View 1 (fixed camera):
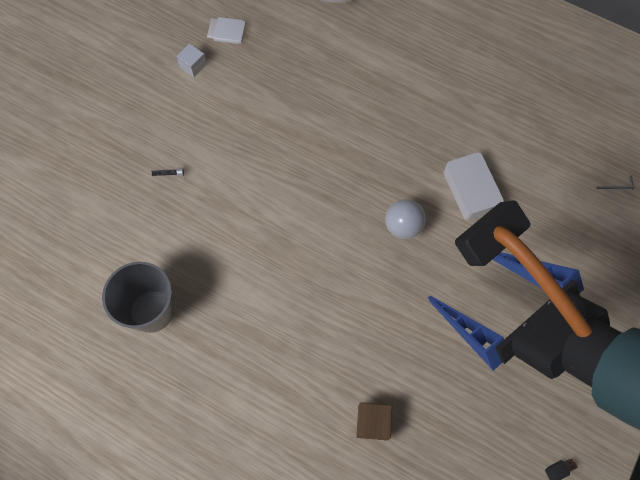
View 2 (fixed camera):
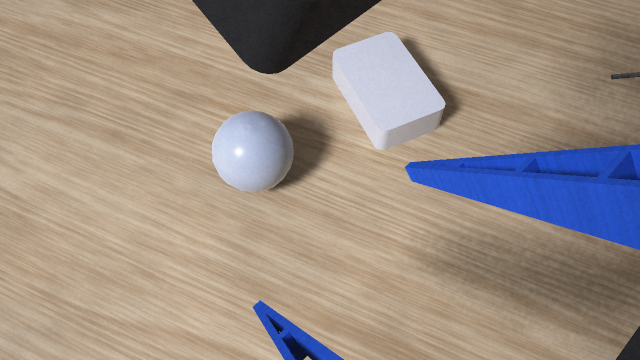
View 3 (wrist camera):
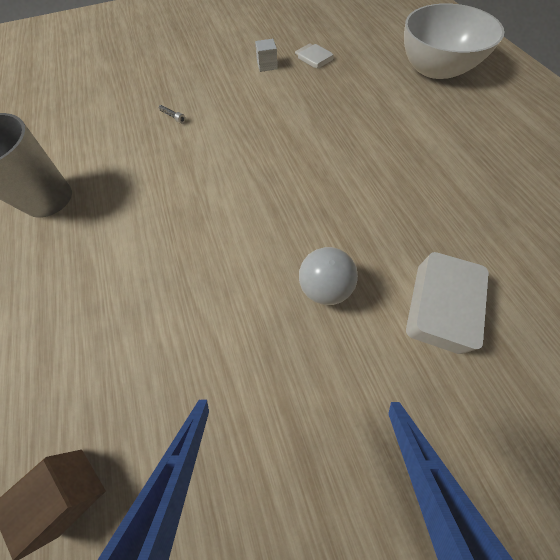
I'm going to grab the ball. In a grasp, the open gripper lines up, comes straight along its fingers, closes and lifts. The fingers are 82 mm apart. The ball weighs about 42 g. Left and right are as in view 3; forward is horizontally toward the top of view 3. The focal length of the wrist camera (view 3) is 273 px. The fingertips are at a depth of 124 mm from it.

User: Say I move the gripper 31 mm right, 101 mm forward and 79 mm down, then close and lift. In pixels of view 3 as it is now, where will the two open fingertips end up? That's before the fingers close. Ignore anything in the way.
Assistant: (280, 278) and (375, 278)

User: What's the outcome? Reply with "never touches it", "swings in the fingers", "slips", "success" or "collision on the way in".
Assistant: success

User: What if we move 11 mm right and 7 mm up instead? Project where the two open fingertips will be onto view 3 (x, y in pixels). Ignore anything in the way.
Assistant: (229, 405) and (421, 408)

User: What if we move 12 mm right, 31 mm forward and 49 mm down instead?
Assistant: (251, 354) and (375, 355)

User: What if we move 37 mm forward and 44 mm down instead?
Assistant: (232, 343) and (357, 344)

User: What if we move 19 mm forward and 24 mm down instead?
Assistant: (223, 368) and (369, 369)

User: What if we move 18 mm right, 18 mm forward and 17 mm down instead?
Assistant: (252, 369) and (407, 370)

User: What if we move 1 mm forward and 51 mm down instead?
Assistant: (230, 404) and (362, 405)

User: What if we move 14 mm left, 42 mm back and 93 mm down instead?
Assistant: (218, 471) and (335, 474)

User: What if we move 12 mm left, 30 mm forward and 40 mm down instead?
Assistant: (211, 354) and (341, 355)
